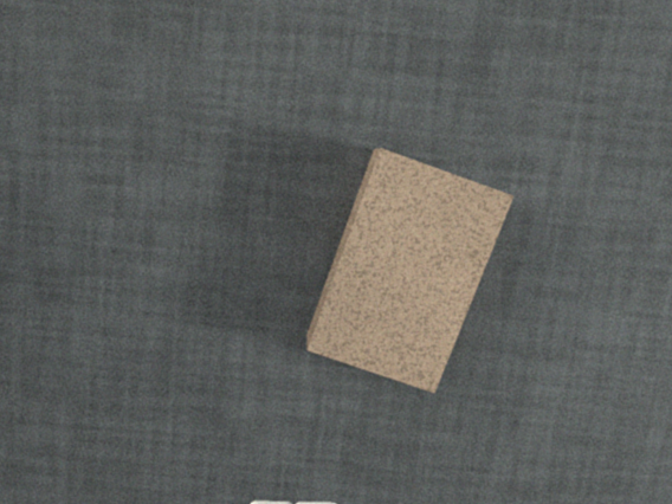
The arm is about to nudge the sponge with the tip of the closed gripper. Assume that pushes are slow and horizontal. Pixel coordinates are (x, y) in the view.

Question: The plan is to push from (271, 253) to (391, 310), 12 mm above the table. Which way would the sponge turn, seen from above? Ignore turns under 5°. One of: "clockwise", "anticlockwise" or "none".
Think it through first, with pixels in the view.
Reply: In the view, it goes mostly right.
The center of mass is at (403, 269).
The push's line passes below the center of mass.
Pushing right, below the center of mass, turns it counterclockwise.
Answer: anticlockwise
